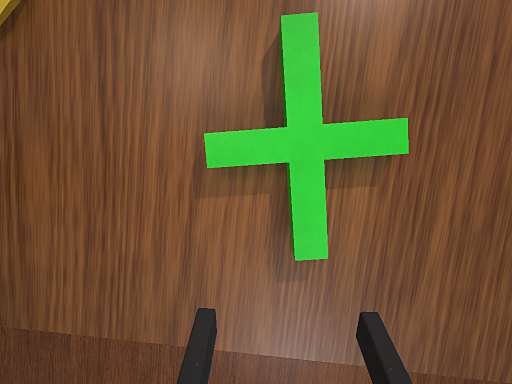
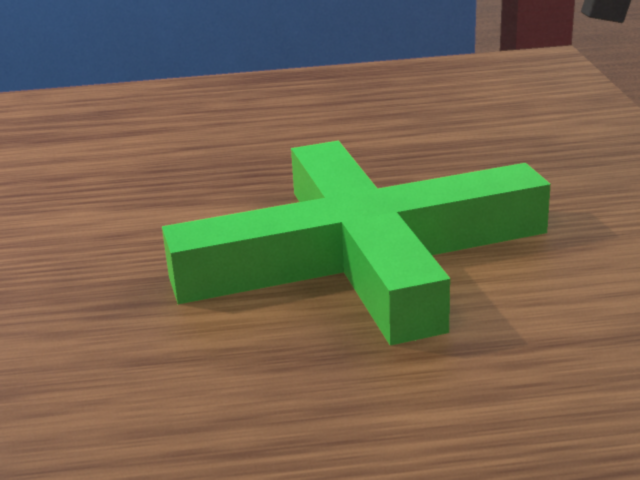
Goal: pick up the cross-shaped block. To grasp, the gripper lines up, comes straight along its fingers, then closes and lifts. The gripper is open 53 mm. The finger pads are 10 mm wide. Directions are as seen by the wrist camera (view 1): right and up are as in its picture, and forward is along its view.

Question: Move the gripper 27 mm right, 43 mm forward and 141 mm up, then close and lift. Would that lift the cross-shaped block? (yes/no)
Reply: no

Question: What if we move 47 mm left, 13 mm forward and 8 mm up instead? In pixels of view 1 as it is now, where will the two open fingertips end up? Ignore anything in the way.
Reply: (110, 288) and (234, 290)

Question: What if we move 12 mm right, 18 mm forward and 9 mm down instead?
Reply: (248, 323) and (369, 325)

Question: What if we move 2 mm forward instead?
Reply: (217, 318) and (355, 321)

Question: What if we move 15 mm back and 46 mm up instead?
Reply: (210, 201) and (373, 203)

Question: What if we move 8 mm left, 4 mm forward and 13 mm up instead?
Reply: (198, 283) and (334, 286)
